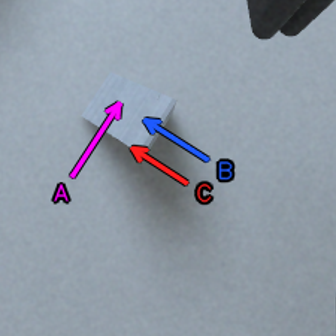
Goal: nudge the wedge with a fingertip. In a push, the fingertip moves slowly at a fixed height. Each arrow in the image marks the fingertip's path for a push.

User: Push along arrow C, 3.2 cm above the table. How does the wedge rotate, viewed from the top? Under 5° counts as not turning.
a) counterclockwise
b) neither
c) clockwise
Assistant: c
